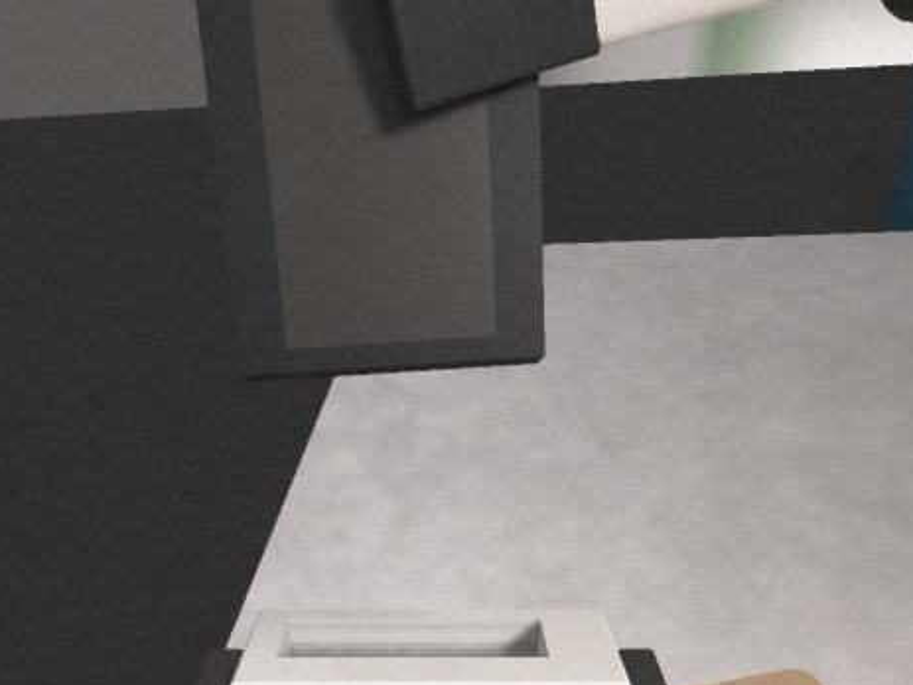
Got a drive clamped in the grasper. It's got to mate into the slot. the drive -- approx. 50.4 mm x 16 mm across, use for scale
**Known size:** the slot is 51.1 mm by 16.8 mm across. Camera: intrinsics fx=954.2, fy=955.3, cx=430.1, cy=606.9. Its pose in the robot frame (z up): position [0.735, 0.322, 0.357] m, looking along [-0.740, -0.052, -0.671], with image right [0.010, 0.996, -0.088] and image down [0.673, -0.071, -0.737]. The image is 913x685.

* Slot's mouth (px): (413, 636)
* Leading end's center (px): (394, 369)
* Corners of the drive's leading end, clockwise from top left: (250, 382), (262, 375), (527, 358), (536, 363)
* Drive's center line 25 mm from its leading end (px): (383, 214)
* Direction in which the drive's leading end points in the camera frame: [0.06, 0.95, 0.32]
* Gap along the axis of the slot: 51.1 mm
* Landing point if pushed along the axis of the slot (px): (398, 633)
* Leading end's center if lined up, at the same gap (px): (410, 371)
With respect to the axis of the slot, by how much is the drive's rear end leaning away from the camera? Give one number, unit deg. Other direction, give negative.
6.2
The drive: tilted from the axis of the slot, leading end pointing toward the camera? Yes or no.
Yes
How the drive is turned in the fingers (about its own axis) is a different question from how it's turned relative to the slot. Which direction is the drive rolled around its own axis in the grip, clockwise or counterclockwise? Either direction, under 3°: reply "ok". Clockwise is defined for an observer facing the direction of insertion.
Clockwise
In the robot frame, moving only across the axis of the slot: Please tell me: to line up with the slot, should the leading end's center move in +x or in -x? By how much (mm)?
1.3 mm +x
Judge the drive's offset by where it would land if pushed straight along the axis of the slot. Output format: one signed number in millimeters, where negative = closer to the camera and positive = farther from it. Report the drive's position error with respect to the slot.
1.5
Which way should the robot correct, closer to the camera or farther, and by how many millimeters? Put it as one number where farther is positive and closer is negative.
-1.5 mm
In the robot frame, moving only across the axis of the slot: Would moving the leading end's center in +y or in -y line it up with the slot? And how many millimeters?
2.9 mm +y
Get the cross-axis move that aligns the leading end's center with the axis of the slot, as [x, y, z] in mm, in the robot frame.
[1.3, 2.9, 0.2]
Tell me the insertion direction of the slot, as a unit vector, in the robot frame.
[0.30, -0.09, -0.95]
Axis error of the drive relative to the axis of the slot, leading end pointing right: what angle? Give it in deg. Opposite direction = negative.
3.3
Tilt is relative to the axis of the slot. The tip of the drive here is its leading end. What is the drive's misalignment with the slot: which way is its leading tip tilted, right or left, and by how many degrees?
Right, 3.3 degrees
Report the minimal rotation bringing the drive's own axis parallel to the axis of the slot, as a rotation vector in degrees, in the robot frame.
[-3, 6, -2]
